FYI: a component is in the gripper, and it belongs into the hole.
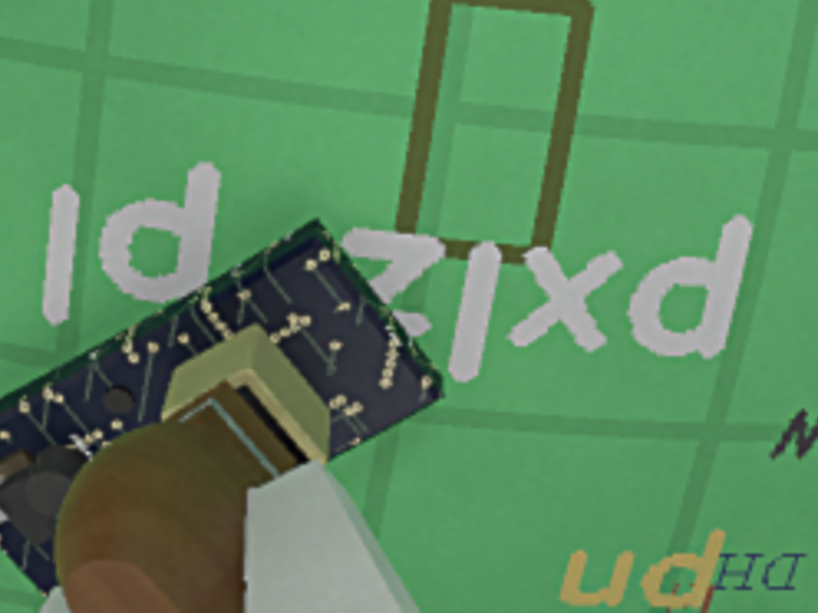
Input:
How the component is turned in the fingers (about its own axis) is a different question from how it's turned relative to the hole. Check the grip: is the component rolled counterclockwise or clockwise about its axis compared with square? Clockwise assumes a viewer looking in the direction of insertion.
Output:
counterclockwise

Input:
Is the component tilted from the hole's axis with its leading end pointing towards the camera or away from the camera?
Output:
away

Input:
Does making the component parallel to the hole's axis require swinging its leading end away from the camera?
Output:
no

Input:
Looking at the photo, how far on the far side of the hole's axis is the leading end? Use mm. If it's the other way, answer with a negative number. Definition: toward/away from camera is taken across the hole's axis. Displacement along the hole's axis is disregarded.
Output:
-1.6

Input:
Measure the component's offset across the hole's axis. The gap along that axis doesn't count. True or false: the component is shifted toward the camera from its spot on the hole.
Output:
True

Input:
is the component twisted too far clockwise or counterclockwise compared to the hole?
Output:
counterclockwise

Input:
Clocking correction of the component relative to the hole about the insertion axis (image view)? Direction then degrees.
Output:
CW 5 deg

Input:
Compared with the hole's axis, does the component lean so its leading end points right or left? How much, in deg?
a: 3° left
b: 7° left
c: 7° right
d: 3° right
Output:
c

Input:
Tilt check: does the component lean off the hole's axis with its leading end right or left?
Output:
right
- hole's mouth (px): (243, 441)
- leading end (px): (229, 439)
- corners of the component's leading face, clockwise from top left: (166, 420), (226, 380), (294, 458), (232, 497)
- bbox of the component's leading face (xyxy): [166, 380, 294, 497]
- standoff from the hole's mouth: 2.6 mm
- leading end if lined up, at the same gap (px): (241, 452)
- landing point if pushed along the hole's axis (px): (231, 428)
